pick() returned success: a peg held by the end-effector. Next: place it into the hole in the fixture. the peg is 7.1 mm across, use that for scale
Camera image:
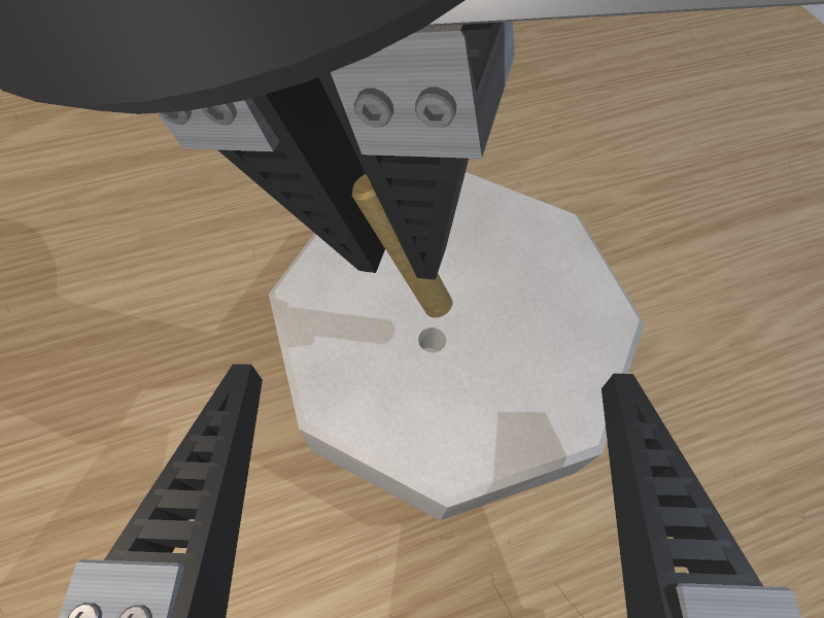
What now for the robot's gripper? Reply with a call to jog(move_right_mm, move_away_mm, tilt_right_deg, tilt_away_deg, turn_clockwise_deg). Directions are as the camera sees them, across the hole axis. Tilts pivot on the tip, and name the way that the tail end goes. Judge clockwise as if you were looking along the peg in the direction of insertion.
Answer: jog(-0.6, -2.0, 24, -5, 0)
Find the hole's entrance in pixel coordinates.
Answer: (432, 339)
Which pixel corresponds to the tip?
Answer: (439, 307)
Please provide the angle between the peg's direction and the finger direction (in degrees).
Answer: 10.1°
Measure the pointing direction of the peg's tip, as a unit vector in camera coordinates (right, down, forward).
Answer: [0.37, 0.57, 0.73]
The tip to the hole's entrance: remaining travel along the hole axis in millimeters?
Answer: 14.0 mm
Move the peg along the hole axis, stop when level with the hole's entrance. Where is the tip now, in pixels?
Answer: (435, 333)
